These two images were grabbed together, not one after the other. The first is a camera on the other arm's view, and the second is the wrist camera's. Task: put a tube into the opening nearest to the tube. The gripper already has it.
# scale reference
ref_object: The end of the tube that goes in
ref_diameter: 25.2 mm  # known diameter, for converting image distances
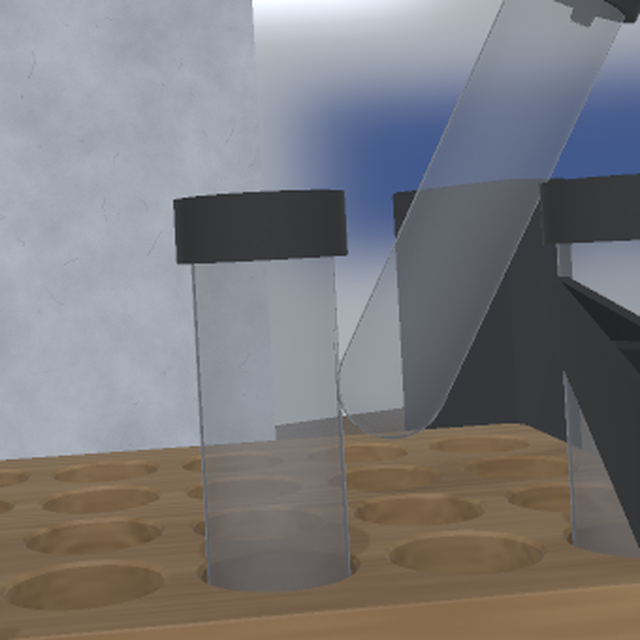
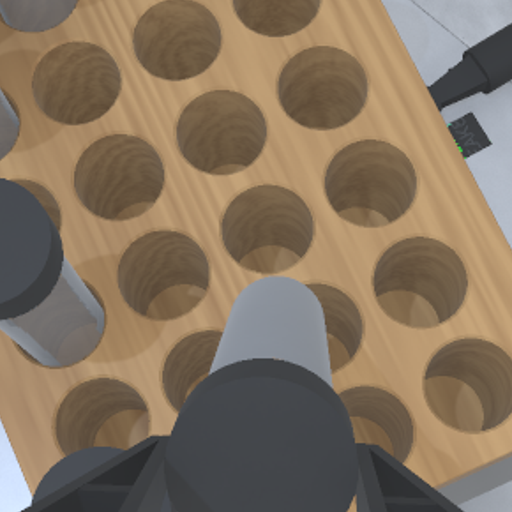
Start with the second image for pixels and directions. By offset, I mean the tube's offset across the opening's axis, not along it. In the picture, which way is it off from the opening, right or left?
left
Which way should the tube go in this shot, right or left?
It should go right.
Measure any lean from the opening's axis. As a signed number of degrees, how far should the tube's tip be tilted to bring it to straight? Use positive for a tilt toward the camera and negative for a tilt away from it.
+28°
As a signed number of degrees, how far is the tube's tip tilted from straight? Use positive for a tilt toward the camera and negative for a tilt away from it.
-28°
